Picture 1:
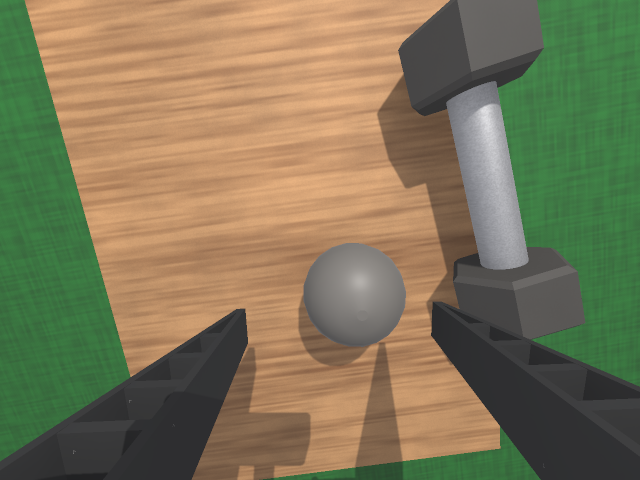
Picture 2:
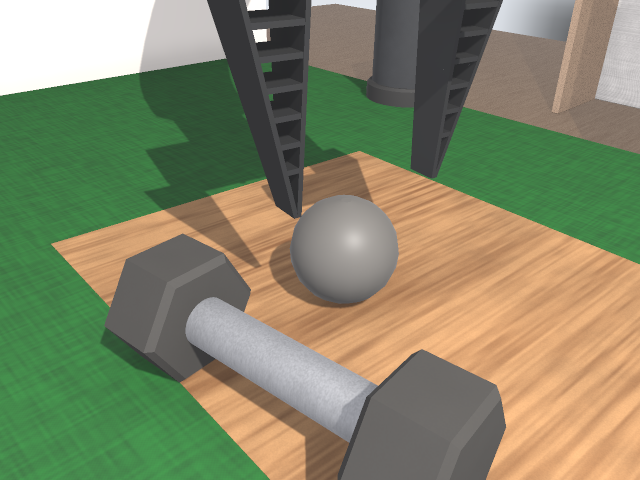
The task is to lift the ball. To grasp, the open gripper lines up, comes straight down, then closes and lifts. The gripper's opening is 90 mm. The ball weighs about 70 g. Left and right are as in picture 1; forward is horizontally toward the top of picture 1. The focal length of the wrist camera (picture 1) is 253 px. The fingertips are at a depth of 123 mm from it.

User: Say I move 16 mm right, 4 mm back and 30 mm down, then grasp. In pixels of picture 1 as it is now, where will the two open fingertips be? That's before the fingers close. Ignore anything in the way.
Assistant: [286, 307] and [434, 302]

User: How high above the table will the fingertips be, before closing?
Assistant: 33 mm

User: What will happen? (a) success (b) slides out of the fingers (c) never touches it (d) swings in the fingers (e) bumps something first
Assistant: a
